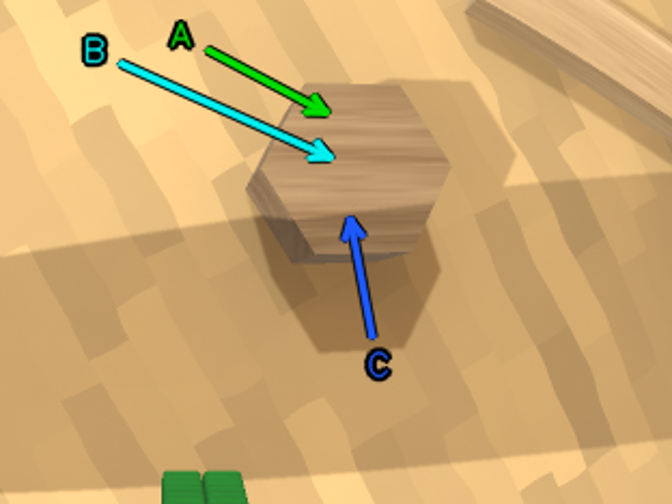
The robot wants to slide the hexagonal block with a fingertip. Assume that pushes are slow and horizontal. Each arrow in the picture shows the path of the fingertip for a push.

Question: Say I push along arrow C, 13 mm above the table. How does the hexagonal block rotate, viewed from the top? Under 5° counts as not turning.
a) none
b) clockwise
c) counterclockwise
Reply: a

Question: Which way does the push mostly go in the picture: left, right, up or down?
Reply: up
